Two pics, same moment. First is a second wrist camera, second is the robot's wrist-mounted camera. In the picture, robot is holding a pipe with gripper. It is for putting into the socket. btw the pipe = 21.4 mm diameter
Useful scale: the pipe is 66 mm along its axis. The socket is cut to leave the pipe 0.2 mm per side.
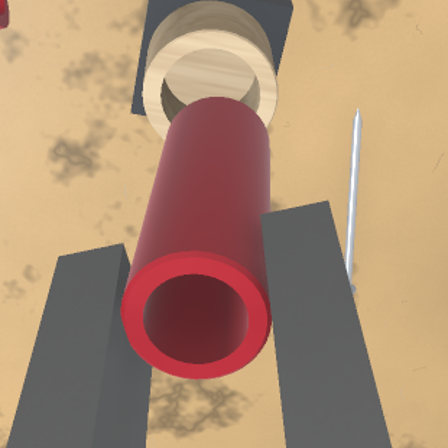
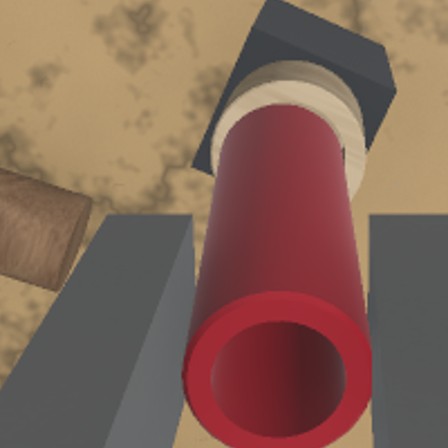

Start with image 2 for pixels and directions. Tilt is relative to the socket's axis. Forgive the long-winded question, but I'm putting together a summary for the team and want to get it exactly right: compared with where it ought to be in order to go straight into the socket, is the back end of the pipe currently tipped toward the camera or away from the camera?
Away

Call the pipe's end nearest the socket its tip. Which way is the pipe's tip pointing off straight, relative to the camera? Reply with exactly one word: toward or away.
toward

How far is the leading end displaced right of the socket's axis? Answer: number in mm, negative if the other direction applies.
-1.0

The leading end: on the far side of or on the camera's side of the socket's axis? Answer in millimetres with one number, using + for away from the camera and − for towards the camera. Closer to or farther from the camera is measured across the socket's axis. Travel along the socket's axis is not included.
-4.0

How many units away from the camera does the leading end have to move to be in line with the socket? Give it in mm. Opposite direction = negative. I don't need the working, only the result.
4.0

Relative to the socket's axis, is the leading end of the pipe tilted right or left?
left

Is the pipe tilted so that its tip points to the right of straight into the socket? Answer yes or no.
no
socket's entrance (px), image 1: x=210, y=96
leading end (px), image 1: x=217, y=146
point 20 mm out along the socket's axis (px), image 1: x=211, y=135
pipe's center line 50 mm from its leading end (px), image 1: x=202, y=265
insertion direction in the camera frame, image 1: [-0.01, -0.52, 0.85]
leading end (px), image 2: x=281, y=162
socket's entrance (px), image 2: x=288, y=157
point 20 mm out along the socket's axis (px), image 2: x=282, y=190
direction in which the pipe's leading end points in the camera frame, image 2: [-0.05, -0.32, 0.95]
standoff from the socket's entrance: 17.2 mm
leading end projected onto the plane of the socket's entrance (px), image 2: x=286, y=136
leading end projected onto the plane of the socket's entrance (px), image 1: x=216, y=112

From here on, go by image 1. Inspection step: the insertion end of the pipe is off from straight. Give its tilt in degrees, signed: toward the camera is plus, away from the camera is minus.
-4°

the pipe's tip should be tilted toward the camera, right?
yes
